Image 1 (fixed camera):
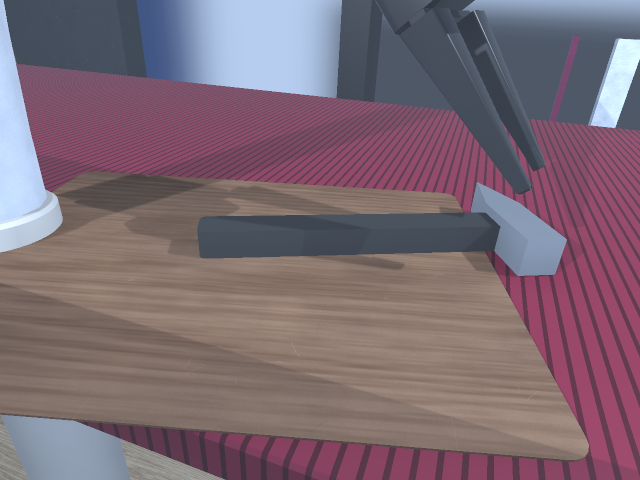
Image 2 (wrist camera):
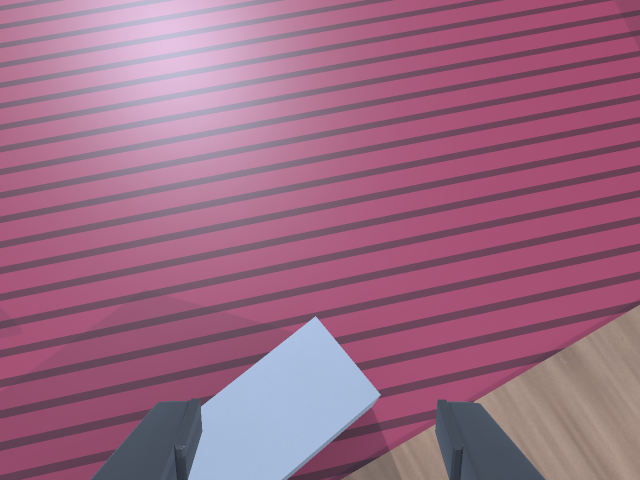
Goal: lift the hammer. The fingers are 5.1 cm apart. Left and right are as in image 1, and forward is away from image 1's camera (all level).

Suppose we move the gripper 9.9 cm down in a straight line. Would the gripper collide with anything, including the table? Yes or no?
Yes
